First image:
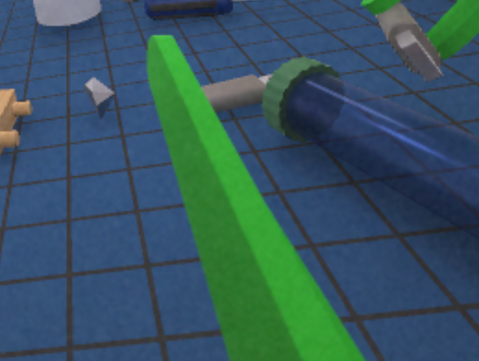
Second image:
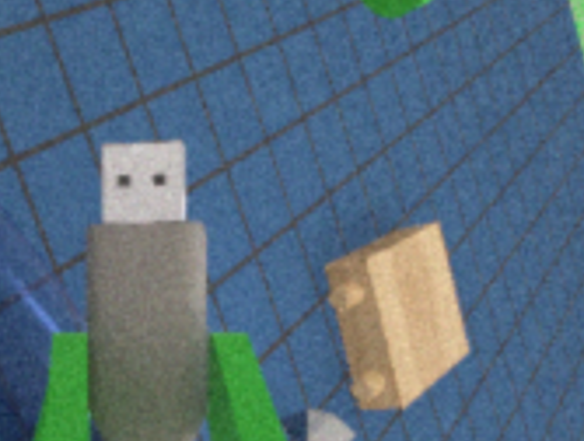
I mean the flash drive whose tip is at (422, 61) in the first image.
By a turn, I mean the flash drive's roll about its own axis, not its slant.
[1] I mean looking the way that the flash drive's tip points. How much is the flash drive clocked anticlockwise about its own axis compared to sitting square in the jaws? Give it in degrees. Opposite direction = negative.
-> 12.2

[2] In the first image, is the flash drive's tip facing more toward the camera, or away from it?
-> toward

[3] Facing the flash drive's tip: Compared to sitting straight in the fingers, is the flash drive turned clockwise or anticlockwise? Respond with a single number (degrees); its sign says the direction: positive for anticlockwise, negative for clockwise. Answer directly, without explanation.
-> -12.2
